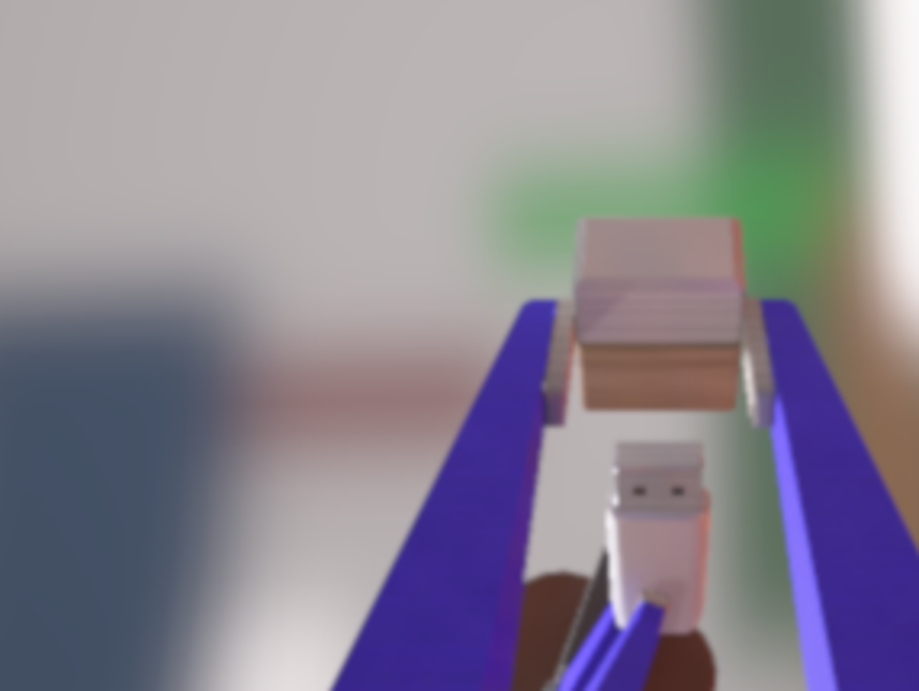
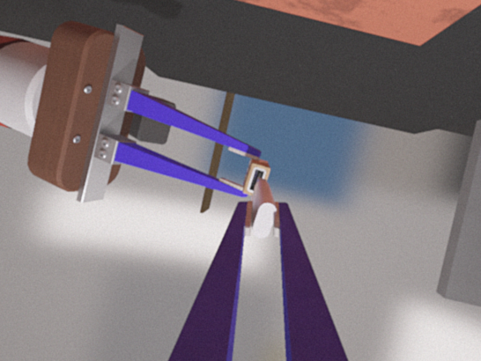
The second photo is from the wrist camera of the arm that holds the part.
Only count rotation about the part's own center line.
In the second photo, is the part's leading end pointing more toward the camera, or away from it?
away
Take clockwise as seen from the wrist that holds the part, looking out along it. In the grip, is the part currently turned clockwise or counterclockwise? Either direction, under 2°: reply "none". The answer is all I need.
clockwise
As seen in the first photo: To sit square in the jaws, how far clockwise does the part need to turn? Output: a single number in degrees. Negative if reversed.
16
